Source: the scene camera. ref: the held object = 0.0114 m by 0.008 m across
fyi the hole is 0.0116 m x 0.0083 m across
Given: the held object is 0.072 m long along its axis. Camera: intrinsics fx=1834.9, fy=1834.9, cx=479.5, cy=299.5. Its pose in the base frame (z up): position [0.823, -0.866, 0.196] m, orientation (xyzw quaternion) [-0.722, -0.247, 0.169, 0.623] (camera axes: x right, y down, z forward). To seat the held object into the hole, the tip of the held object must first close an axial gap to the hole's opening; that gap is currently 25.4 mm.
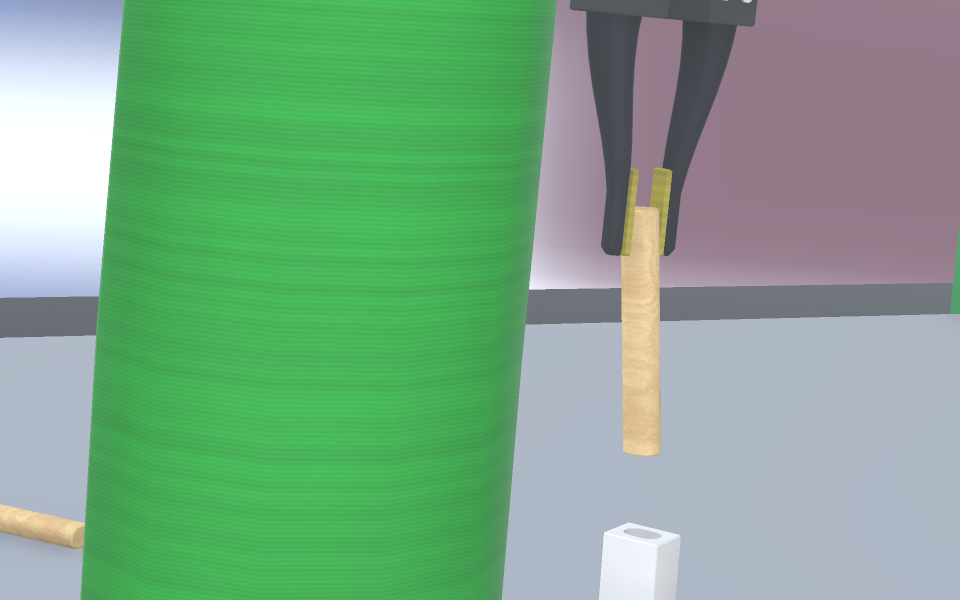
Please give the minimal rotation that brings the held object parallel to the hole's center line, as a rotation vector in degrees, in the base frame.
[-3, 4, 0]
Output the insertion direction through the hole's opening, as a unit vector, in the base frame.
[0.00, 0.00, -1.00]
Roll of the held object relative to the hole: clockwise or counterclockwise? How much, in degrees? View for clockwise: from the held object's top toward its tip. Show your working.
Across its tip, its midline runs from (626, 450) to (657, 454)
Matched to the hole, that would run from (626, 450) to (657, 454)
So it's rolled about 0°
Final answer: 0°
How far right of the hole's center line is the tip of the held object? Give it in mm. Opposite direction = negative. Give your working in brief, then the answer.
Tip at (641, 452), hole at (642, 533)
Gap along the axis ≈ 25.4 mm
Pushed straight in, it lands at (635, 536)
Its miss has a component of 7.2 px left
Scale that way ≈ 3.4 px/mm
Offset = 7.2 / 3.4 = 2.1 mm
Final answer: -2.1
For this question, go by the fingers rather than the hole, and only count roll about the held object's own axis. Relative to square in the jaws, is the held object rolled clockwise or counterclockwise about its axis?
Counterclockwise
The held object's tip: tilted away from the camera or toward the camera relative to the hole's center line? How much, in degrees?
Away, 1°
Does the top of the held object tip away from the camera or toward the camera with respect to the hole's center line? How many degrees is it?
Toward, 1°
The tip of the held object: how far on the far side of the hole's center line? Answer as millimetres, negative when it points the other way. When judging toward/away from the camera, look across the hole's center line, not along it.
-3.6
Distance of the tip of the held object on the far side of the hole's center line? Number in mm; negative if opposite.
-3.6
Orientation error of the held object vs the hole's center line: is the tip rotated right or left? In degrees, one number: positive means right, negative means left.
+5
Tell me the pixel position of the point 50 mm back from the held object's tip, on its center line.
(640, 283)
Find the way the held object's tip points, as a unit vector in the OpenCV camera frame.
[0.02, 0.98, 0.18]
